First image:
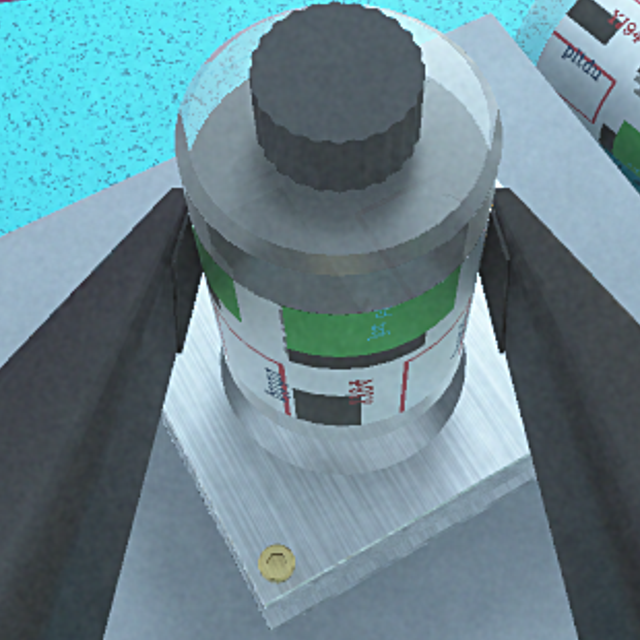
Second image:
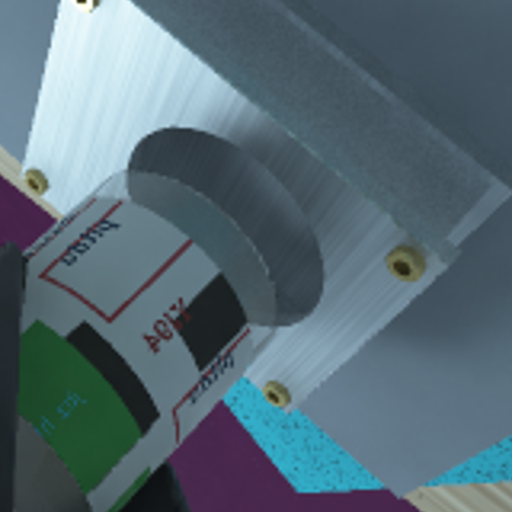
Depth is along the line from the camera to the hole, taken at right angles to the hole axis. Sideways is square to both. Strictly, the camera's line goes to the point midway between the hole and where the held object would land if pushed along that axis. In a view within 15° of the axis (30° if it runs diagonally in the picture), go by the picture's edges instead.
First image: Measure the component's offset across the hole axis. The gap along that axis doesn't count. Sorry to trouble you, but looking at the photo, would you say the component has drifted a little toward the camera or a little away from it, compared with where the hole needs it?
away
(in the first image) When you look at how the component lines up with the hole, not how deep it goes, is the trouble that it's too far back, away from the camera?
Yes
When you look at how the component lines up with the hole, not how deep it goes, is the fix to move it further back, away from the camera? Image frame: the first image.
No
